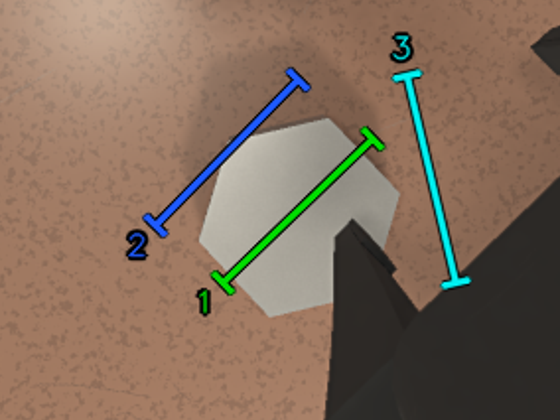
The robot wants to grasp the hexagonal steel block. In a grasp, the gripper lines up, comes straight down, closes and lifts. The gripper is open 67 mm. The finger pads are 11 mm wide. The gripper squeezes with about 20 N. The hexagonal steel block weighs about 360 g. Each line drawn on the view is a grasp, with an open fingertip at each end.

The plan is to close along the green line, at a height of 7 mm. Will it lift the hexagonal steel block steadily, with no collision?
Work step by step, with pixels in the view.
Open fingertips: (223, 282) and (372, 138)
Way in: clear.
The fingers overlap it by 11 mm from their tips.
Width at the pads: 55 mm
Once gripped, the pads press on it head-on.
Weight: about 360 g
Center of mass: (297, 211), 1 mm horizontally from the middle of where it's gripped
The pads can hold that.
Answer: Yes
